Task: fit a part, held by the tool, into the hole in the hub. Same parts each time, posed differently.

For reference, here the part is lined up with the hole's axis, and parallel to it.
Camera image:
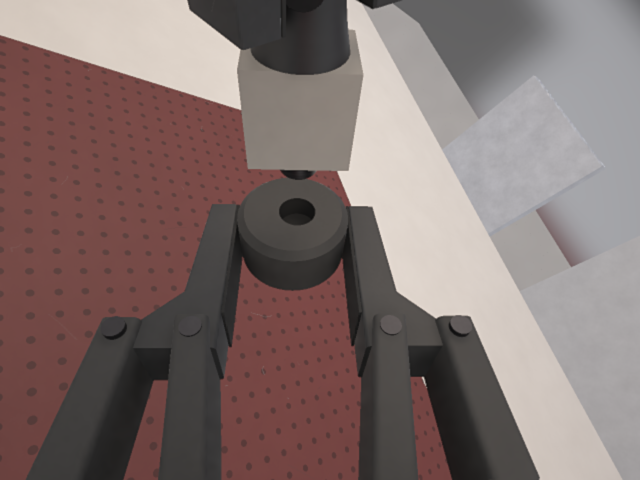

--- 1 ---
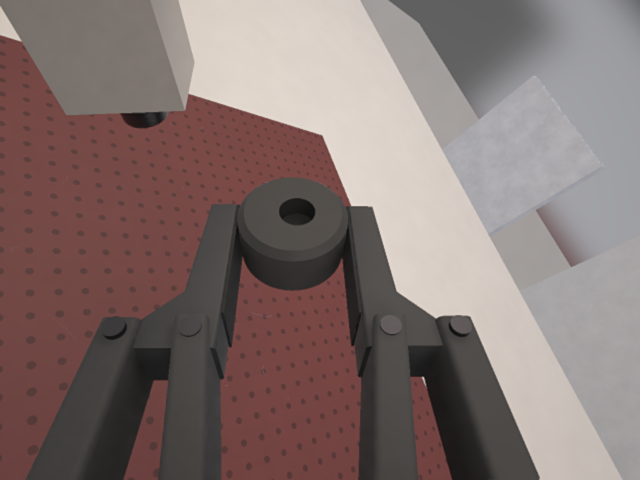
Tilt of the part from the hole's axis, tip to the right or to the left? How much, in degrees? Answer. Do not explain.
right, 3 degrees
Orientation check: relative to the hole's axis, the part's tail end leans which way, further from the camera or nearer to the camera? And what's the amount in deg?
nearer, 1 degree
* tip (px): [146, 114]
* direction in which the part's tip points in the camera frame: [-0.01, 0.58, 0.81]
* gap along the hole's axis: 27.7 mm

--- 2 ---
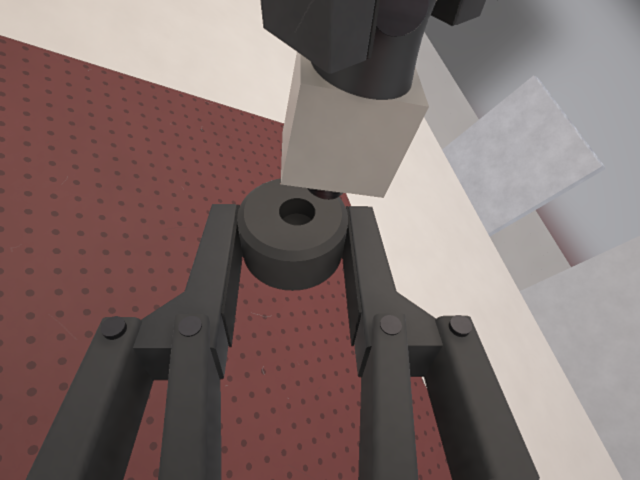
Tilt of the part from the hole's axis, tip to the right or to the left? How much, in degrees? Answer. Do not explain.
left, 9 degrees
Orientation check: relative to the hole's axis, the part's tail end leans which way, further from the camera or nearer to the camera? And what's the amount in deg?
0 degrees
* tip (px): [324, 185]
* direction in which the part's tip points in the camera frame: [-0.22, 0.60, 0.77]
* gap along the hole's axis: 16.4 mm

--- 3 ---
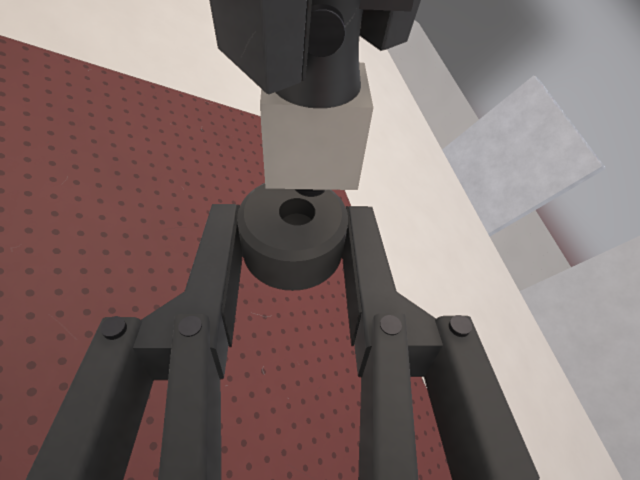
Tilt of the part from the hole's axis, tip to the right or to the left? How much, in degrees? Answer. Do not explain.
0 degrees
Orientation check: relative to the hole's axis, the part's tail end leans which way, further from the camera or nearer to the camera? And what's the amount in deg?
0 degrees
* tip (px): [310, 184]
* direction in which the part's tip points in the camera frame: [-0.06, 0.61, 0.79]
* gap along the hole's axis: 8.0 mm

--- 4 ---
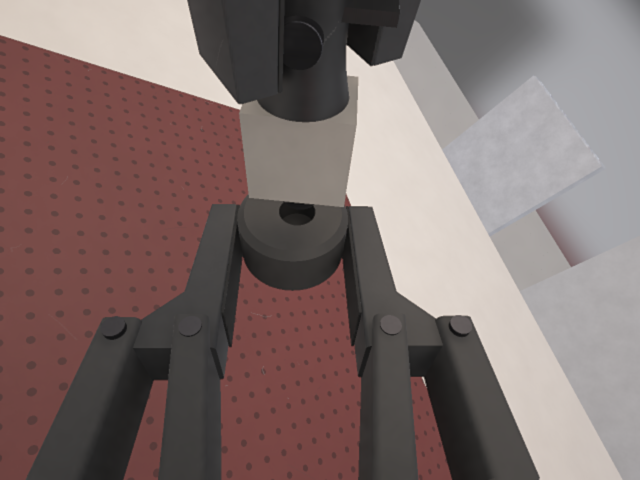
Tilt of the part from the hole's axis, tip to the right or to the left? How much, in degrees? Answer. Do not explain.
0 degrees
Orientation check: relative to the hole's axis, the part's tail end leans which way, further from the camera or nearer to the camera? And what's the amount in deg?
0 degrees
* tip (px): [299, 196]
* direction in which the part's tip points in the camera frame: [-0.06, 0.61, 0.79]
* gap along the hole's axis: 7.9 mm

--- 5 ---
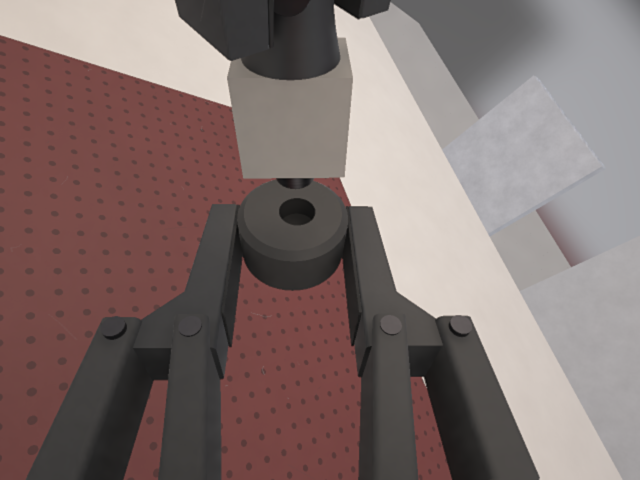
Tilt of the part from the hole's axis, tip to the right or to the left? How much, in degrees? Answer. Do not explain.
right, 2 degrees
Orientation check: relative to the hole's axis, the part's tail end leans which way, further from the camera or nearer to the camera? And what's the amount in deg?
further, 3 degrees
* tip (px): [295, 176]
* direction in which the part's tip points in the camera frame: [-0.02, 0.66, 0.76]
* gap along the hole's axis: 14.3 mm

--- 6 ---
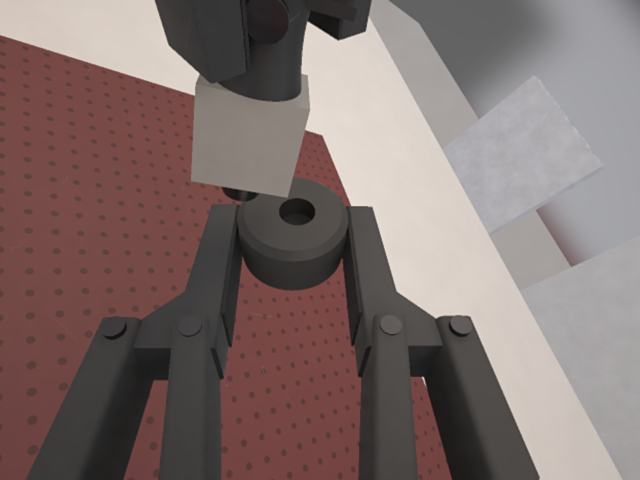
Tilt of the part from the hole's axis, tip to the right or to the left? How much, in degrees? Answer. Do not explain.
left, 12 degrees
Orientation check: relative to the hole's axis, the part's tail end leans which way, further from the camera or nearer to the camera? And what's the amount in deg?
further, 7 degrees
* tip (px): [240, 190]
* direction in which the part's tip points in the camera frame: [-0.25, 0.70, 0.67]
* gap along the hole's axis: 8.3 mm

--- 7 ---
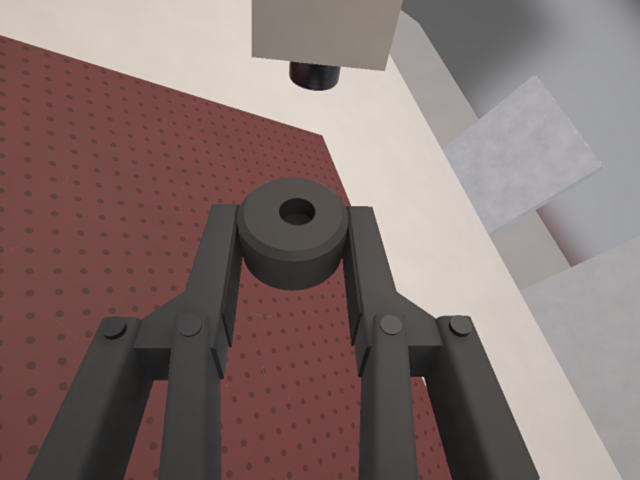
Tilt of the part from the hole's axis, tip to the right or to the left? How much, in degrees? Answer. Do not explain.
left, 4 degrees
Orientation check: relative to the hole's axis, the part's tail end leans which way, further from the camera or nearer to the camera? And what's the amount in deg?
further, 4 degrees
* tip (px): [313, 78]
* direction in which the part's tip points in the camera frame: [-0.12, 0.66, 0.74]
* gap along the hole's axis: 39.4 mm
